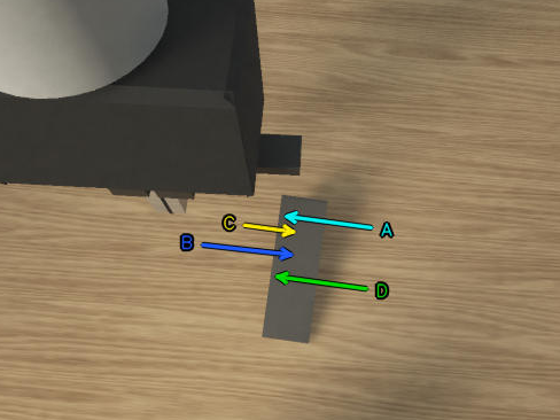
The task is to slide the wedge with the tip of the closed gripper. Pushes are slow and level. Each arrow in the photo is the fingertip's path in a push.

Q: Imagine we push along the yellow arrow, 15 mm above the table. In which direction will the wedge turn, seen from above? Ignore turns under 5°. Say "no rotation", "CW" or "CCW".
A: CW
